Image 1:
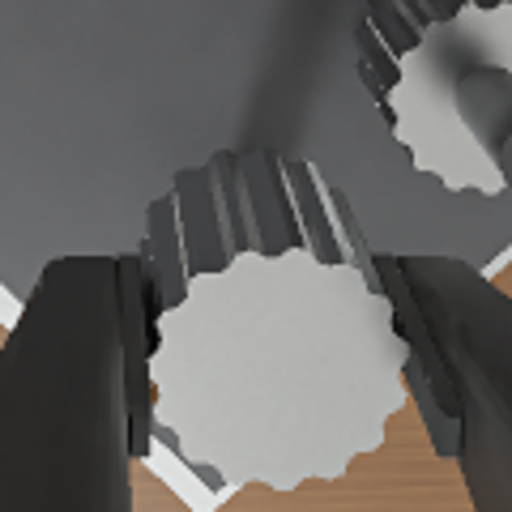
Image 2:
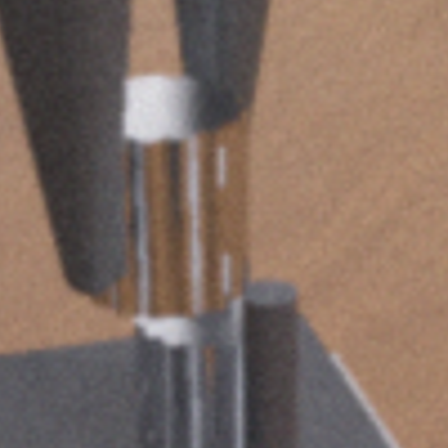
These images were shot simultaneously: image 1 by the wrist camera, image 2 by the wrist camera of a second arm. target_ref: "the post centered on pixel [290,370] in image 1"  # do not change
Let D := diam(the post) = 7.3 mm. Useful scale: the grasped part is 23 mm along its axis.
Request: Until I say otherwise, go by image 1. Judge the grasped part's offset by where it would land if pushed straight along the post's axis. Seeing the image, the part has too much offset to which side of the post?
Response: The left
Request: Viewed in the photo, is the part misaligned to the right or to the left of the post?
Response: Left
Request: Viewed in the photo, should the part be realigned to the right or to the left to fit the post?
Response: Right
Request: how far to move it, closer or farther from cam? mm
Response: farther, 13 mm
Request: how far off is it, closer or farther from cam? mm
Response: closer, 13 mm
